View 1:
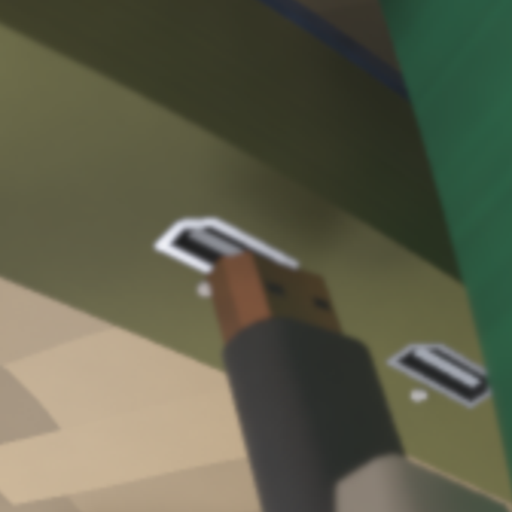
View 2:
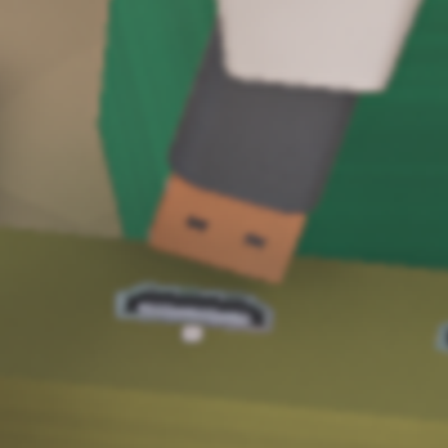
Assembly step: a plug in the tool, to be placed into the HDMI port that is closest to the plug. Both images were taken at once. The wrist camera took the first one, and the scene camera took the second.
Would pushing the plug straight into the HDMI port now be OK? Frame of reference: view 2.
Not yet. Swing the plug's back end 12° left and 2° towards the camera, pivoting on its tip. Shift the plug 1 mm left and 4 mm towards the camera. Then slide it straight in.
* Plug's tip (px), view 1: (273, 275)
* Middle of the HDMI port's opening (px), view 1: (237, 259)
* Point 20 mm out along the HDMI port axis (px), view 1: (246, 418)
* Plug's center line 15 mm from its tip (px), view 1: (313, 404)
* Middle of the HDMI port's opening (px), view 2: (194, 307)
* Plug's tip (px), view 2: (214, 255)
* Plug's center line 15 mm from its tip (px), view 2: (259, 134)
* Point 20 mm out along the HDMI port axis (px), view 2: (213, 141)
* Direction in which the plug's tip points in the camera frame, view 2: [-0.29, 0.83, 0.48]
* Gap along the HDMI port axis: 4 mm
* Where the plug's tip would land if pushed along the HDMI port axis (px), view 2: (210, 289)
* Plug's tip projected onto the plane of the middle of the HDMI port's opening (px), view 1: (270, 245)
